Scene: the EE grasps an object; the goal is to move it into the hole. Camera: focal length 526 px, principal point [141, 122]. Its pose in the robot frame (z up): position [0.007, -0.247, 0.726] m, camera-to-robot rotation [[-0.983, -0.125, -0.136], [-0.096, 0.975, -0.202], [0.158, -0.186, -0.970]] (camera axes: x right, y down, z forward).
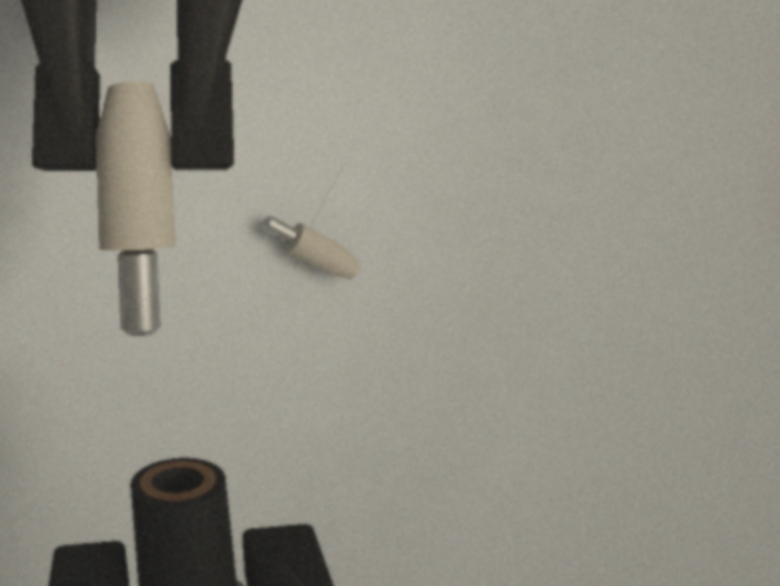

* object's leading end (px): [140, 333]
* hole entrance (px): [177, 479]
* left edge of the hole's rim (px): [151, 482]
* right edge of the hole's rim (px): [204, 477]
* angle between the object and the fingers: 3°
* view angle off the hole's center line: 66°
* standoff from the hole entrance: 1.40 cm
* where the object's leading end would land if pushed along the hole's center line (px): [150, 448]
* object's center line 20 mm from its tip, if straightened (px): [127, 181]

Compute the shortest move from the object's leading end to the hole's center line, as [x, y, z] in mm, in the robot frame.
[-1.5, -0.3, 9.0]

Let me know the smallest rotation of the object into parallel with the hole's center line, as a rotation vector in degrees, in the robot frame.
[-1, 0, 3]

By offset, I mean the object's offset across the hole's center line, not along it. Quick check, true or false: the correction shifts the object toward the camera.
True

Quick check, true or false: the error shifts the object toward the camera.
False

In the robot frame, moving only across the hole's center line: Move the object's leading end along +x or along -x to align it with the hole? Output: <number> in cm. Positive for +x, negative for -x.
-0.15

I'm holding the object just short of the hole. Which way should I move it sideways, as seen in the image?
Right.

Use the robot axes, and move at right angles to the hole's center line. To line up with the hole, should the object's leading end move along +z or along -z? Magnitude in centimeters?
0.90 cm +z
